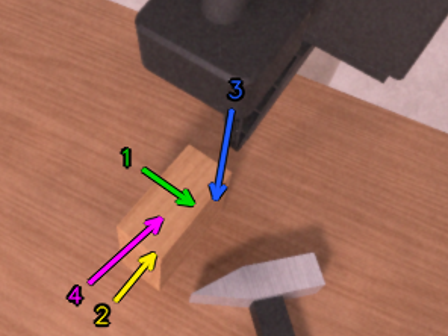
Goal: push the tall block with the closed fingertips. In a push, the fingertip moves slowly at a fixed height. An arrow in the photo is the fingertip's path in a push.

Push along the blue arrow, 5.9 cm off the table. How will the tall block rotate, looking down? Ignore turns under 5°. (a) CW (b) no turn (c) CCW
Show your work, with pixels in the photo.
The push goes from [231, 110] to [215, 197].
In the photo, it goes mostly down.
The center of mass is at [173, 220]. Projected to the push's height, it's at [175, 202].
The push's line passes right of the center of mass.
Pushing down, right of the center of mass, turns it clockwise.
Answer: a
